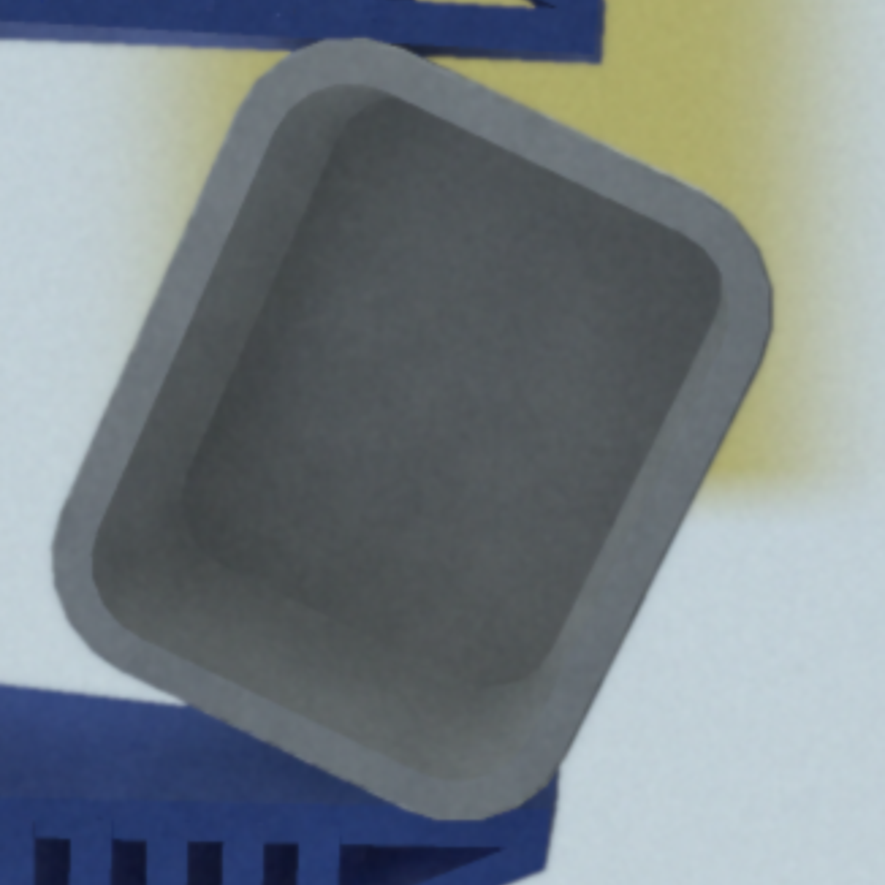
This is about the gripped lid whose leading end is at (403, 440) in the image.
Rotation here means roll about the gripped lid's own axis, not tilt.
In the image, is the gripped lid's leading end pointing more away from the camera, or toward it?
toward

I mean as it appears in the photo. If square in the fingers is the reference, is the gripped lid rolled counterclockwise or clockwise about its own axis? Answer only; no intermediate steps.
clockwise
